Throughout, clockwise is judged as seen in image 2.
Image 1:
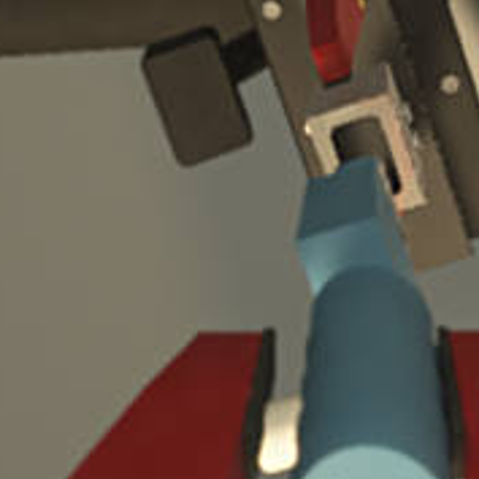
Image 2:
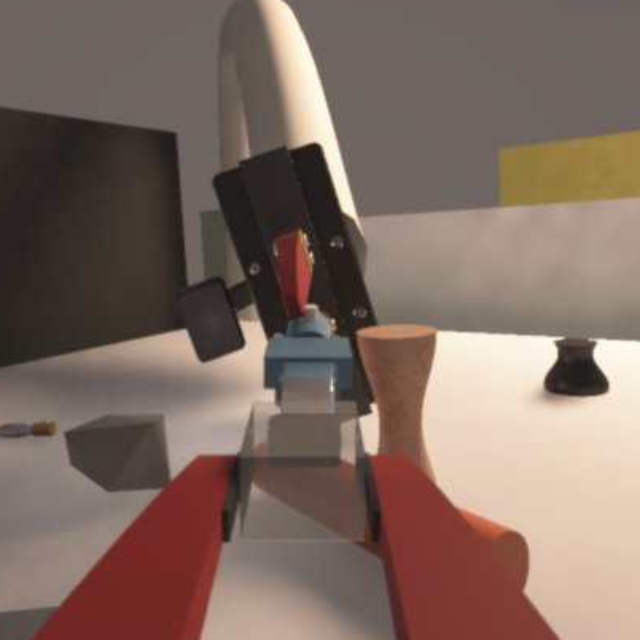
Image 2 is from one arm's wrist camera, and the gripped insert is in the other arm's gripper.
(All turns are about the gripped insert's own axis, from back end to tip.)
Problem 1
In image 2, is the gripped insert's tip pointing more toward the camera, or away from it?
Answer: toward
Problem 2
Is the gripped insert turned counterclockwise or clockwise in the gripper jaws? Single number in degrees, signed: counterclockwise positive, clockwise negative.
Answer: -18
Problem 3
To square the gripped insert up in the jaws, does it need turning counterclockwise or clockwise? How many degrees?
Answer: counterclockwise, 18°
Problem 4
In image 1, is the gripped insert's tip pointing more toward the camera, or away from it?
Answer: away
